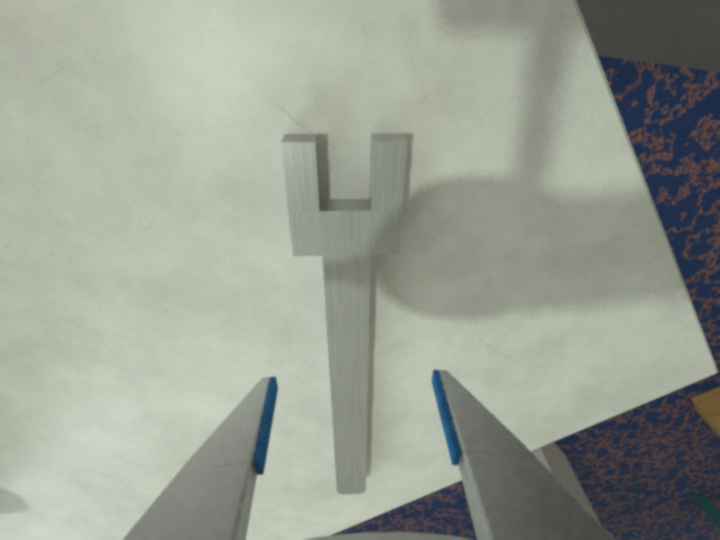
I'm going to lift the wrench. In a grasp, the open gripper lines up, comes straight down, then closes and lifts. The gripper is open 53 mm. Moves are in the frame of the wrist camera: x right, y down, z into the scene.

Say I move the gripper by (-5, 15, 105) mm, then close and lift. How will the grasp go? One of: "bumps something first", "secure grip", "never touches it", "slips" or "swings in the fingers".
secure grip
